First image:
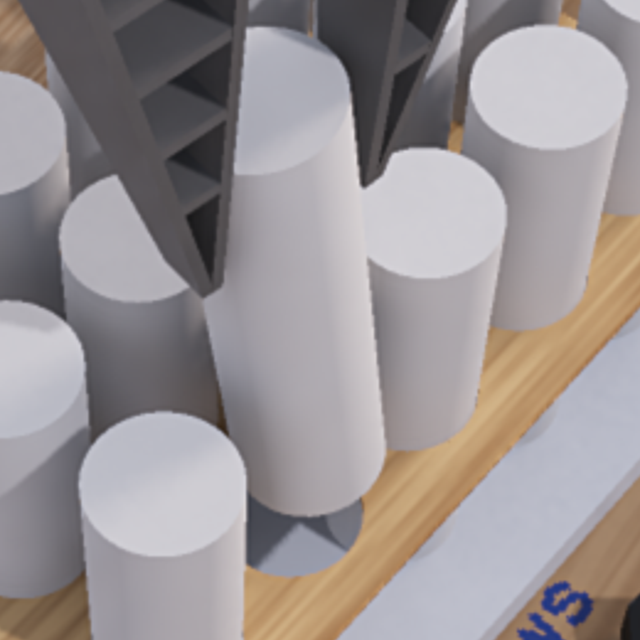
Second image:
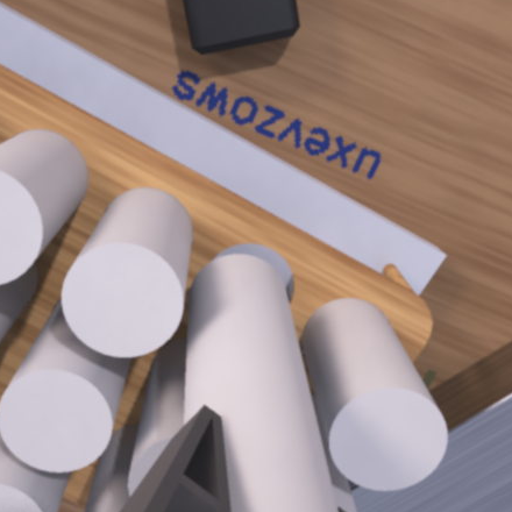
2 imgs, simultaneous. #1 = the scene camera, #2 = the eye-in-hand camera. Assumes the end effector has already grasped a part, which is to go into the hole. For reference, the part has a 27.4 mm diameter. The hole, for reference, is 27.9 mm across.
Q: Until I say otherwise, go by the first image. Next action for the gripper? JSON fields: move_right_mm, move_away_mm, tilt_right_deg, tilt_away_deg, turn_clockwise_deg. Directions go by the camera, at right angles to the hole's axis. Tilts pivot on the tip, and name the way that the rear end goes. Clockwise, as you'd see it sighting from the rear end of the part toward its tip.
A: {"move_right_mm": -3.2, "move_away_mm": -3.4, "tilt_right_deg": 6, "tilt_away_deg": 0, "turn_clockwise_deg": 0}
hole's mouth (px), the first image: (288, 511)
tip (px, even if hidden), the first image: (309, 453)
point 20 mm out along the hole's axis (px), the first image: (291, 455)
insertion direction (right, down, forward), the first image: [0.05, 0.46, 0.89]
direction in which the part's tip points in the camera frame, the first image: [0.15, 0.45, 0.88]
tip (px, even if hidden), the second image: (237, 297)
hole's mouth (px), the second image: (248, 287)
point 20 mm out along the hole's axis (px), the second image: (251, 312)
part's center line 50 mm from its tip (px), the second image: (247, 402)
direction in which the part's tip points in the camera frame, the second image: [0.02, -0.38, 0.92]
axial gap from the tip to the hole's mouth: 15.5 mm
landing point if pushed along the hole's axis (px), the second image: (236, 278)
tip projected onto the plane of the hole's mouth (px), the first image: (307, 496)

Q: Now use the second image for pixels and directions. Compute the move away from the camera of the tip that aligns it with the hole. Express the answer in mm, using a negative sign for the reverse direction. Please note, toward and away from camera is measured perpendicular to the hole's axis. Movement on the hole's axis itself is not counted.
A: 3.2

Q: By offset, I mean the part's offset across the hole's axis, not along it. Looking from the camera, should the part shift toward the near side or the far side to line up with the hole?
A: Far side
